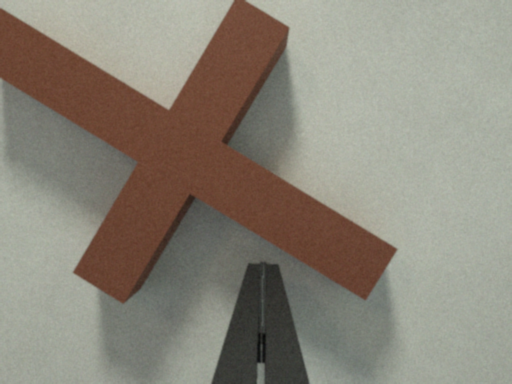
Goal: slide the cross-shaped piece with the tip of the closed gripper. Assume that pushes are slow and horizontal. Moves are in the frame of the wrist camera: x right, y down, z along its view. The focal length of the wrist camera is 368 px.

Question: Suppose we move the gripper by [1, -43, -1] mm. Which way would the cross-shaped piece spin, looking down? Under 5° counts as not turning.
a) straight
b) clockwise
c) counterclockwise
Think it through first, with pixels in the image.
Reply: The push goes from [263, 276] to [265, 158].
In the image, it goes mostly up.
The center of mass is at [185, 153].
The push's line passes right of the center of mass.
Pushing up, right of the center of mass, turns it counterclockwise.
Answer: c

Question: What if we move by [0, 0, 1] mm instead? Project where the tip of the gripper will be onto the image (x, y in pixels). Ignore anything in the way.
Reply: [262, 274]

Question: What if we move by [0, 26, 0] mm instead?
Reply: [263, 347]
